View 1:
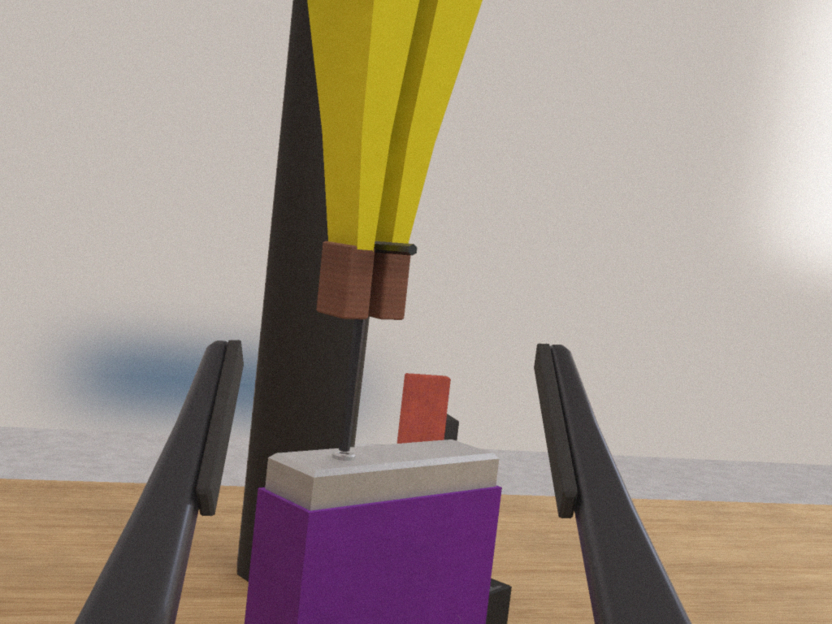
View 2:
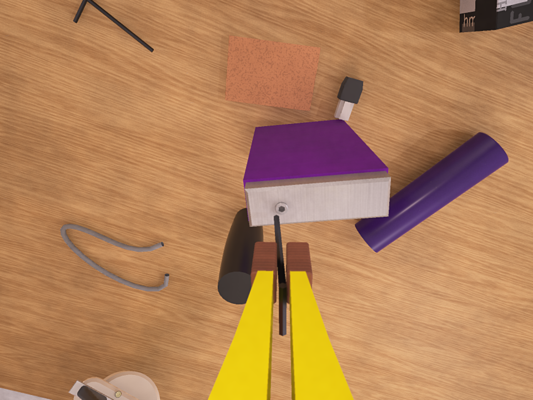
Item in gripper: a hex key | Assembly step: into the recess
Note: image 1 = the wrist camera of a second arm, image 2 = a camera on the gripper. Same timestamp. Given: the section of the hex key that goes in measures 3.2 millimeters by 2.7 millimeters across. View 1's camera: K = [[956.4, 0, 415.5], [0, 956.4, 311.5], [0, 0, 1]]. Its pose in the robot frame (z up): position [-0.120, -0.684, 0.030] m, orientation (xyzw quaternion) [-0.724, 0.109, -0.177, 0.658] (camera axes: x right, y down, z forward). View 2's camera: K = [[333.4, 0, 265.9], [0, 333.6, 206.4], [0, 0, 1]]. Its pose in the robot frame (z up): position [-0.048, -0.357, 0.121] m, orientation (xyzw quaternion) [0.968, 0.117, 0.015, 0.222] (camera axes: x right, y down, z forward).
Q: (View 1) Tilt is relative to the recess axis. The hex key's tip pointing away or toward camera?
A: toward
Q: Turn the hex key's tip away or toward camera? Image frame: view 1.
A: away
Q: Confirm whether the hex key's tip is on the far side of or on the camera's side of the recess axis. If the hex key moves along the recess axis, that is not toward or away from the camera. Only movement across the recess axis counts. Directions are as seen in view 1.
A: Camera's side
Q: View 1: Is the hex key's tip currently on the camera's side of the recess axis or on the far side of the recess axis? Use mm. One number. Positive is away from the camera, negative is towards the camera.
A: -4.7
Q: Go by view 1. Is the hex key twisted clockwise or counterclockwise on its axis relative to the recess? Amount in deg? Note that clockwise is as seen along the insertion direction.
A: Hard to tell from this view: probably between 20° clockwise and 21° counterclockwise. I'd look again from closer, or from another side.
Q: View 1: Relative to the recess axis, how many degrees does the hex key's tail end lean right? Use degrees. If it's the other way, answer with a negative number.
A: 1
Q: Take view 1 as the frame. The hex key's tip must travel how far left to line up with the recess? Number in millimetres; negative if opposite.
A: 0.0
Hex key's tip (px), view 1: (344, 450)
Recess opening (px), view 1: (344, 452)
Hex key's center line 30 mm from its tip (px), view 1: (356, 345)
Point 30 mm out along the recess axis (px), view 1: (355, 349)
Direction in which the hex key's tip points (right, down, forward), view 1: [-0.12, 0.99, 0.03]
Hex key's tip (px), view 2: (276, 217)
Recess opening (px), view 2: (281, 209)
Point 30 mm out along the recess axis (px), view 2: (282, 239)
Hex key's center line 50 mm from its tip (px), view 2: (281, 275)
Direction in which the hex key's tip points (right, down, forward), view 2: [-0.01, -0.41, 0.91]
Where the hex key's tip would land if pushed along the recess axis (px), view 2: (276, 215)
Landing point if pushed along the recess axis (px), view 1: (343, 456)
